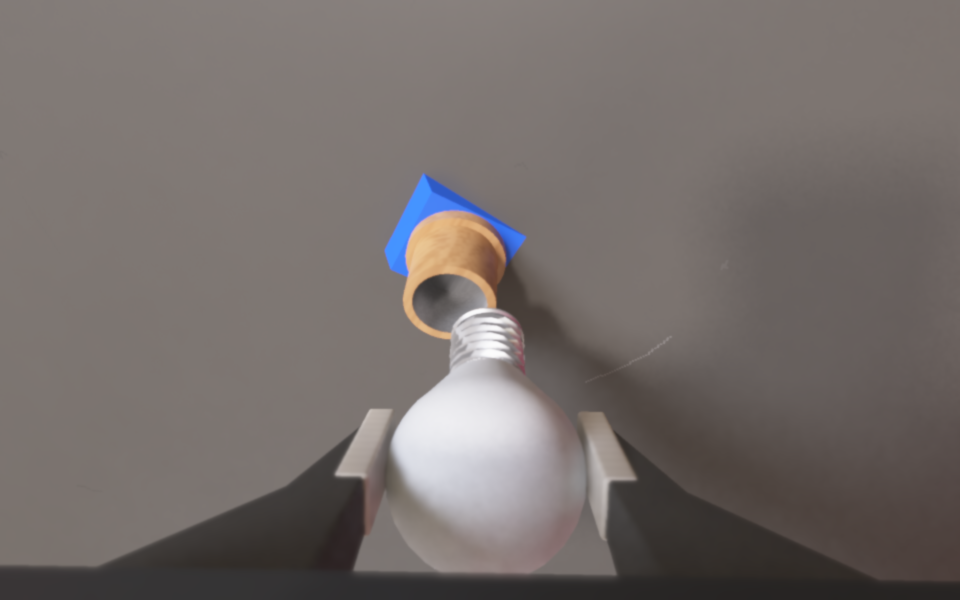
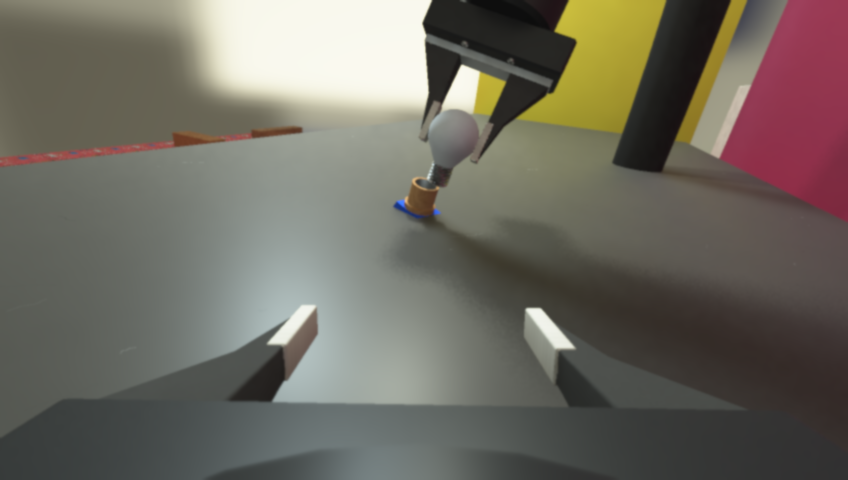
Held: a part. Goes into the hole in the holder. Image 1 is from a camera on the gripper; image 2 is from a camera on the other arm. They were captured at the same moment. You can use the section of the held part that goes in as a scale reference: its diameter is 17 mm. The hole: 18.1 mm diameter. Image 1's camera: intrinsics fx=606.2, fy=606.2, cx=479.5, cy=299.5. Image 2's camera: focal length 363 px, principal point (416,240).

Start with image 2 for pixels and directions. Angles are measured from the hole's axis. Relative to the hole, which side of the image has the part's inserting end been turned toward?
Left
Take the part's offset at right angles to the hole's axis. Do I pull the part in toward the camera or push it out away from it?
Push it out away from the camera, 5.2 mm.
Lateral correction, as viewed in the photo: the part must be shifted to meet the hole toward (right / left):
Left
